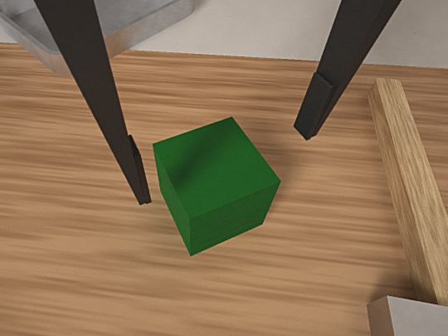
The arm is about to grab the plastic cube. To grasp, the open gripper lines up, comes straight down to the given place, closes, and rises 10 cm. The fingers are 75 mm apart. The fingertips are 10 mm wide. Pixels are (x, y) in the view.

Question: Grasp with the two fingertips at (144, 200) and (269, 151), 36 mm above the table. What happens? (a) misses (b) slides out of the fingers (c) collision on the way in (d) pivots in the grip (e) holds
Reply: e
